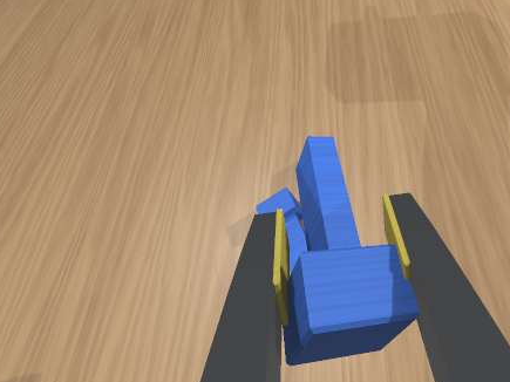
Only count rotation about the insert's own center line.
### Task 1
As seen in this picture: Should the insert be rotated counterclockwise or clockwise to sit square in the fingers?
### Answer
Counterclockwise
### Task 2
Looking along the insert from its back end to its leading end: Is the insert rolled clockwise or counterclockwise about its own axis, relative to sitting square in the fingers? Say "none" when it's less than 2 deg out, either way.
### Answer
Clockwise
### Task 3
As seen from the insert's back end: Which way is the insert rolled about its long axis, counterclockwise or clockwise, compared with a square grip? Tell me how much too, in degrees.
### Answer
19 deg clockwise
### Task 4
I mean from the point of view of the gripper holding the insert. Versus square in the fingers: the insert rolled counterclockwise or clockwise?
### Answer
Clockwise
